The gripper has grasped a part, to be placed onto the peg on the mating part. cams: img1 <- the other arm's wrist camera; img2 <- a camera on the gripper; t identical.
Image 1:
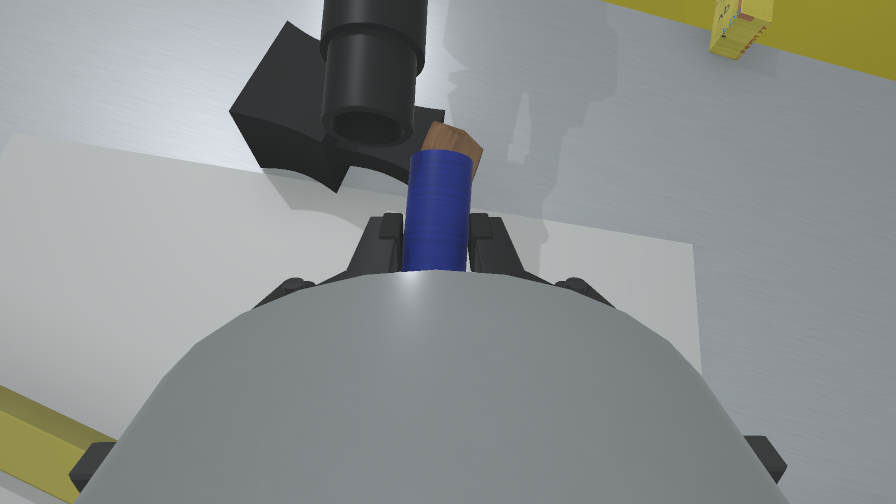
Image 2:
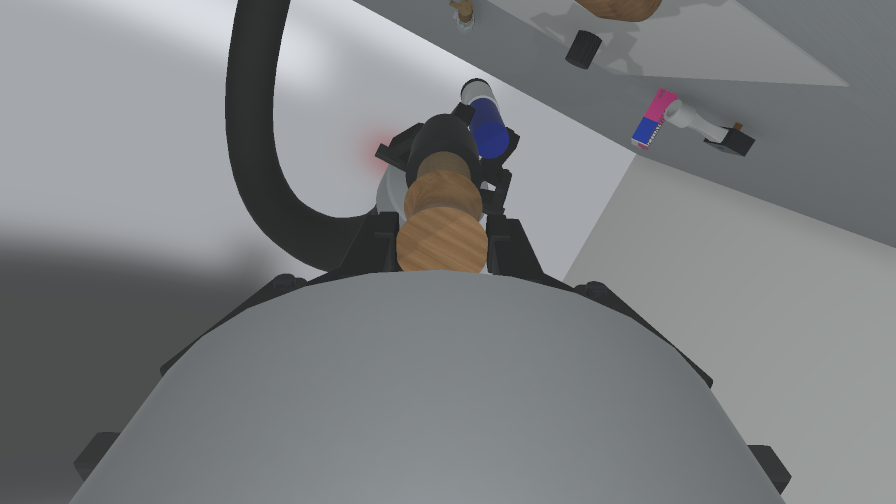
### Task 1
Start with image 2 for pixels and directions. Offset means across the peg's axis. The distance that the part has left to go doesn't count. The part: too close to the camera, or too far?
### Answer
Too close
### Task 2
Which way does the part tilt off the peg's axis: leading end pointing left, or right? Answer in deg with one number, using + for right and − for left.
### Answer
1
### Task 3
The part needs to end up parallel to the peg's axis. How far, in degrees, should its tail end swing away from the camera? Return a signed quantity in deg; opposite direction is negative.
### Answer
2
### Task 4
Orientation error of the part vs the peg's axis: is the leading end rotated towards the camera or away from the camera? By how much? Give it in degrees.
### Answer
2 degrees away
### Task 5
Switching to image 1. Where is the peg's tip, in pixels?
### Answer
[442, 161]
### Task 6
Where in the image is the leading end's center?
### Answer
[367, 129]
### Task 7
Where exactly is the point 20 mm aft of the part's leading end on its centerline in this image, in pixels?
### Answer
[372, 66]
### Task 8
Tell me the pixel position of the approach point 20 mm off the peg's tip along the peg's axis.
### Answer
[446, 101]
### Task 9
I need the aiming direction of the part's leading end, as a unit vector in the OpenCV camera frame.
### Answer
[-0.04, 0.98, -0.18]
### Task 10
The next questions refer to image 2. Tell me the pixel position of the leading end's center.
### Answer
[444, 139]
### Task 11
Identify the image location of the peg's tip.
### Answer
[490, 140]
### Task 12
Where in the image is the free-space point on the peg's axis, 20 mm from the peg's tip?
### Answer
[494, 154]
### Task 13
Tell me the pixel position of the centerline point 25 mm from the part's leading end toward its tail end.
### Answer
[444, 155]
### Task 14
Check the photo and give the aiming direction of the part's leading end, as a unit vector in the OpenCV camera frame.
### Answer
[0.00, -0.50, 0.87]
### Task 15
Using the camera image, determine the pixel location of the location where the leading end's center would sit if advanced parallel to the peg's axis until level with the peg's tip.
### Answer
[444, 137]
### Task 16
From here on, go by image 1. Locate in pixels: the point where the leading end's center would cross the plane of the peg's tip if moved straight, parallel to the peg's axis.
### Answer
[366, 143]
